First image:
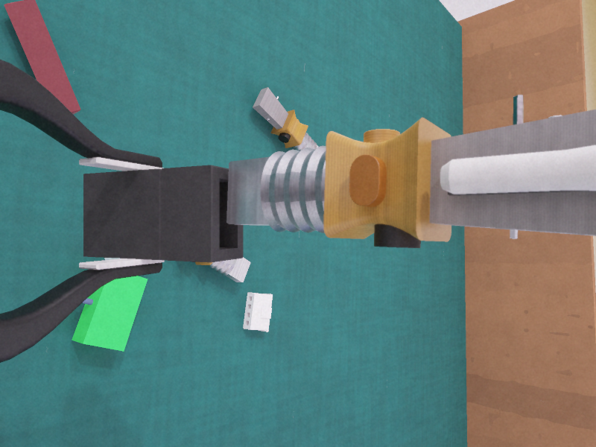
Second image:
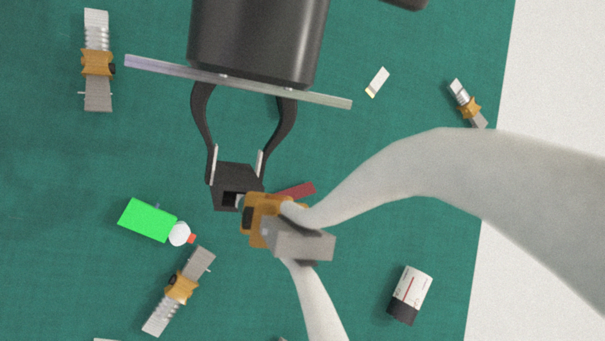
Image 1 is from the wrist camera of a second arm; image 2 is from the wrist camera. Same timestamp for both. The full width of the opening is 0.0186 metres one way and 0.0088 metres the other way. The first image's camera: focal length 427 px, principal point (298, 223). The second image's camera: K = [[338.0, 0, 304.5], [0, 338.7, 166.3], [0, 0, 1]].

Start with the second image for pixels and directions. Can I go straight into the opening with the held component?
Not yet. Tilt the held component's rear end 6.2° to the left and 11.3° further from the camera, pivoting on its tip. Roll it 2.6° anticlockwise, as seen from its rear end. Shift the held component 5 mm to the left and 2 mm nearer to the camera. Then push it straight in.
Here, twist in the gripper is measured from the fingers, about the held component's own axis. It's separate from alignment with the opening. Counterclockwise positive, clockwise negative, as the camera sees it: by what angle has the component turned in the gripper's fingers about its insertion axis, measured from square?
-2.6°
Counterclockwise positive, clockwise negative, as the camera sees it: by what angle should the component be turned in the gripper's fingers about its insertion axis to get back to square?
2.6°
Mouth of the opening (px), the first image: (228, 214)
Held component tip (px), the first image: (236, 194)
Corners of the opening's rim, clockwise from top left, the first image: (219, 178), (237, 181), (237, 247), (219, 249)
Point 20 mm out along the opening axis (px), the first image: (296, 213)
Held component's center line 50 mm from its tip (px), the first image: (416, 184)
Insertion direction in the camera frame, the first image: [-0.91, 0.00, 0.42]
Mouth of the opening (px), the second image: (240, 199)
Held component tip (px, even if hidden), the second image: (251, 201)
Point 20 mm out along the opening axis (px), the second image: (246, 215)
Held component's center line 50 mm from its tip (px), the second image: (276, 222)
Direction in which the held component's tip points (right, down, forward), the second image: [-0.35, -0.07, 0.93]
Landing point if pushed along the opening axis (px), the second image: (250, 199)
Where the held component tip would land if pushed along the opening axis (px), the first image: (228, 194)
